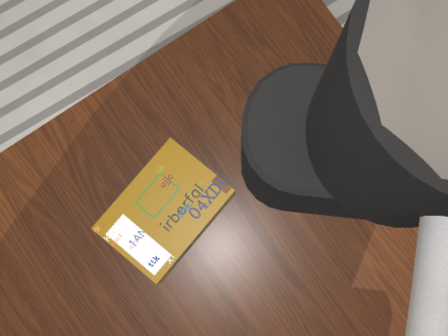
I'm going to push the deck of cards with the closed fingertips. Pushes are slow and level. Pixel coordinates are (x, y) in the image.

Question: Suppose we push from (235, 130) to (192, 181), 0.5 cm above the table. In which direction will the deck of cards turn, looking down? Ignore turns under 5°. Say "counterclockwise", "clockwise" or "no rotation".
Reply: no rotation
